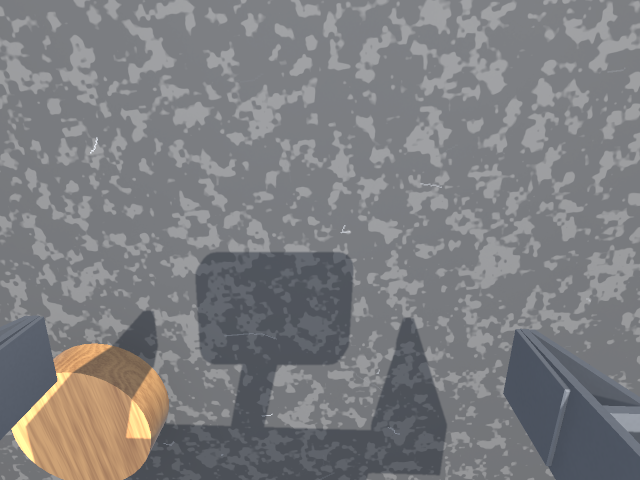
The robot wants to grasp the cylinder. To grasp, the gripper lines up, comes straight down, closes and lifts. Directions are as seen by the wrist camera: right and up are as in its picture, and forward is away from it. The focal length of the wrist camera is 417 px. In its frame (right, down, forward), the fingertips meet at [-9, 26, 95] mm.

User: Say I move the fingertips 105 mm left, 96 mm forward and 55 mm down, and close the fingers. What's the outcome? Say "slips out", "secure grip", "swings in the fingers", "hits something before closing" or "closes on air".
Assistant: secure grip
